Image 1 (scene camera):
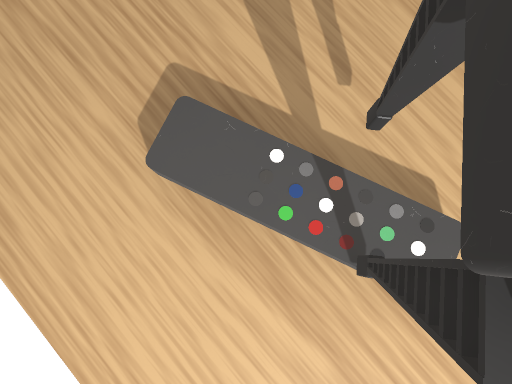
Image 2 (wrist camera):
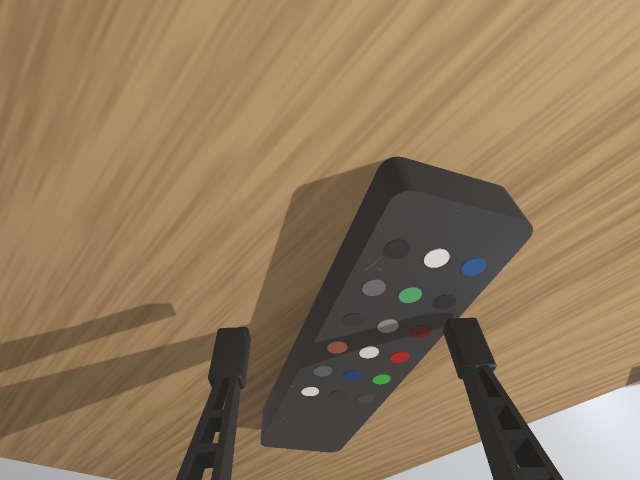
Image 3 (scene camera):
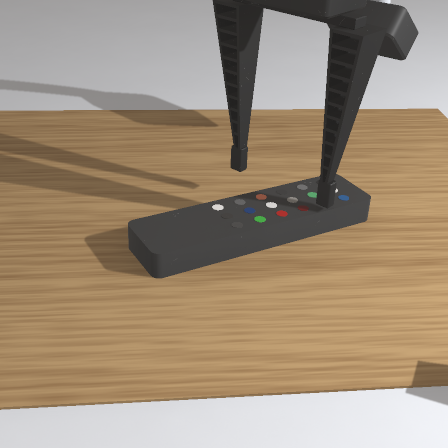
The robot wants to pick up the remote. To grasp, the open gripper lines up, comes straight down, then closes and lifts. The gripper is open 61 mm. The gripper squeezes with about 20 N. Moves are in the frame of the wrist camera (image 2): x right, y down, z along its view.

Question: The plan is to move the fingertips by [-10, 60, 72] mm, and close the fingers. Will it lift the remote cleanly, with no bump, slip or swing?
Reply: Yes

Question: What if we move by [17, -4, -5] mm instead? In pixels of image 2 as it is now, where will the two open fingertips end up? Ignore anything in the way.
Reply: [303, 324] and [506, 315]

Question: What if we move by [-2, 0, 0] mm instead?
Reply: [244, 333] and [438, 325]

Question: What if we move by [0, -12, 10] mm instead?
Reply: [255, 291] and [434, 284]
